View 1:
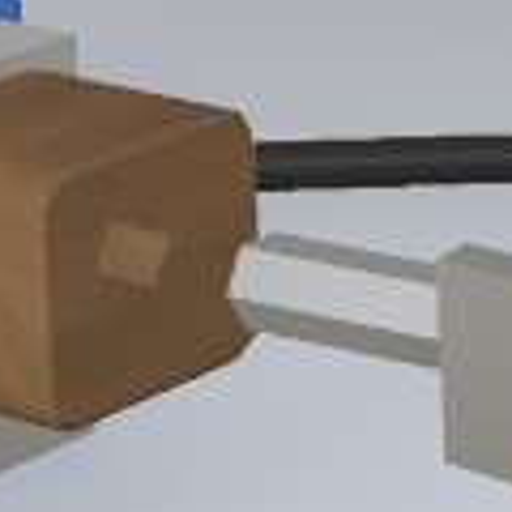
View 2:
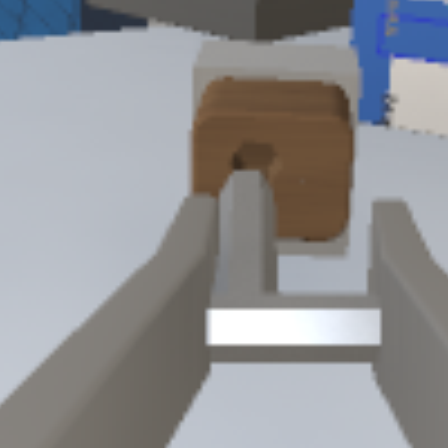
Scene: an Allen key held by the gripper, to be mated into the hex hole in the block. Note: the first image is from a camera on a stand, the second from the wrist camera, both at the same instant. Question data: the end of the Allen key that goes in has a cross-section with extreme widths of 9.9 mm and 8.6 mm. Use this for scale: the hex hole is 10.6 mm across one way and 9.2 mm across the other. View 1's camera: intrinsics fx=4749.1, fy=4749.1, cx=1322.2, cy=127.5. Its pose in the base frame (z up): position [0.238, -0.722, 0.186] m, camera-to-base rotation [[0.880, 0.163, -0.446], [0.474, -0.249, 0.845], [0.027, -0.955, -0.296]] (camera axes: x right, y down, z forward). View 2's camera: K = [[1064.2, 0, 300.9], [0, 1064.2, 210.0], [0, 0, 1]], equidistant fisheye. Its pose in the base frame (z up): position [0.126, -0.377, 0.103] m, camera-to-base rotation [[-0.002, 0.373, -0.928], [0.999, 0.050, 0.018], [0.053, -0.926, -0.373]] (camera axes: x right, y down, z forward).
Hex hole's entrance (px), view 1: (133, 250)
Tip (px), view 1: (254, 279)
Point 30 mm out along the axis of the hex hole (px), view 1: (373, 304)
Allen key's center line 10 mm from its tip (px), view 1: (338, 296)
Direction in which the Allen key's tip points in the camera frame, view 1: [-0.90, -0.15, 0.41]
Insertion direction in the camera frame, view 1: [-0.88, -0.16, 0.45]
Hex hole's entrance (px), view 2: (255, 164)
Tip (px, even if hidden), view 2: (247, 191)
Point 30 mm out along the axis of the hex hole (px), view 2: (248, 221)
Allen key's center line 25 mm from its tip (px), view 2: (246, 246)
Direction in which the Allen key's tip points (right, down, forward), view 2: [-0.04, -0.38, 0.93]
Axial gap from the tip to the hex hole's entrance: 16.2 mm
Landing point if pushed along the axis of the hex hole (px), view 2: (251, 162)
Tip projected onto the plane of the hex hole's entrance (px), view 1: (127, 250)
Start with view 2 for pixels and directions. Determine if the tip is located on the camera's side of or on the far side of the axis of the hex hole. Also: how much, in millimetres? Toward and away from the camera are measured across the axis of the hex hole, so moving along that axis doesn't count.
0.2 mm to the camera's side
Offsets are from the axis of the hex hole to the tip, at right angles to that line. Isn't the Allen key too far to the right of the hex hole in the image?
No
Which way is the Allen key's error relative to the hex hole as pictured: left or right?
Left
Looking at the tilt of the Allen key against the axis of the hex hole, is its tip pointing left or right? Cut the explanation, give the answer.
Left
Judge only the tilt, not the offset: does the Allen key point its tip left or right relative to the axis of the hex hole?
Left
